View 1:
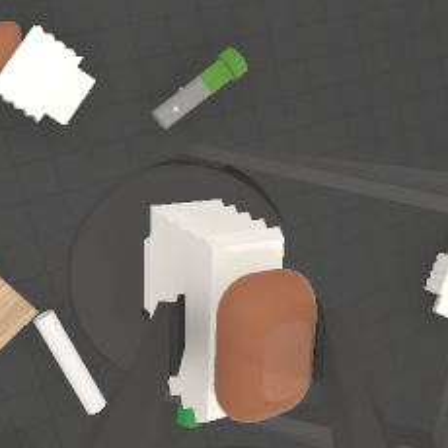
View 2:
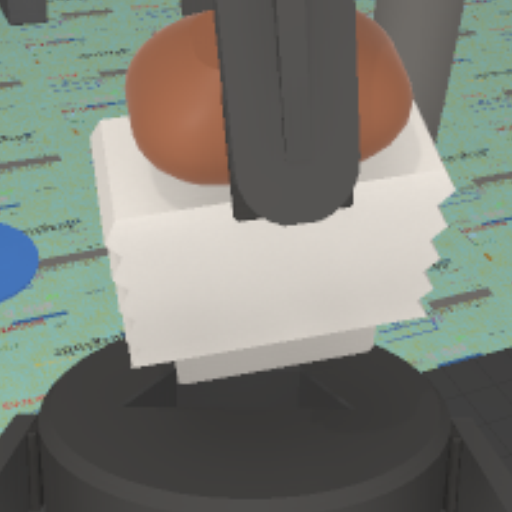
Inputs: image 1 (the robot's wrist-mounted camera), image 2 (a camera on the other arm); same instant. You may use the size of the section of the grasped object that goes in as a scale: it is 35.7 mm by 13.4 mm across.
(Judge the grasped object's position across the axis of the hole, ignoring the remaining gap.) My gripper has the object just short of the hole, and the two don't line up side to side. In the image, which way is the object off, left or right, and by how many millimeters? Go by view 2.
Right, 5.7 mm

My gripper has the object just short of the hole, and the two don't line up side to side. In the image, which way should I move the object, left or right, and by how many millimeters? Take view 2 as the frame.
Left, 5.7 mm

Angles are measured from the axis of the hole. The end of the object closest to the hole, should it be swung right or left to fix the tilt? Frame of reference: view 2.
It should be swung left.

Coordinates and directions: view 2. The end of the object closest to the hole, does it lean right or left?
It leans right.

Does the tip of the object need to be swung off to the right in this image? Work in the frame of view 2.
No.

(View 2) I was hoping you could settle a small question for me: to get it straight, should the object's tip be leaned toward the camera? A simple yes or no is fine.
Yes

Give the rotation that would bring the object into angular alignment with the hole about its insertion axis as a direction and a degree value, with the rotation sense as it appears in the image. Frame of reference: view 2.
clockwise 11.2 deg

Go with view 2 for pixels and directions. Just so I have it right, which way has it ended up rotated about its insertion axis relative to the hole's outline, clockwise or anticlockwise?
Anticlockwise

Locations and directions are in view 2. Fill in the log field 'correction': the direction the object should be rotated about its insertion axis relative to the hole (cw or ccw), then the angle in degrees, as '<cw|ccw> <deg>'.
cw 11.2

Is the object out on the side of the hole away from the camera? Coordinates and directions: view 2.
Yes

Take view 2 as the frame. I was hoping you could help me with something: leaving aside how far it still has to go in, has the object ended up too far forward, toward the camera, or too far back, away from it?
back
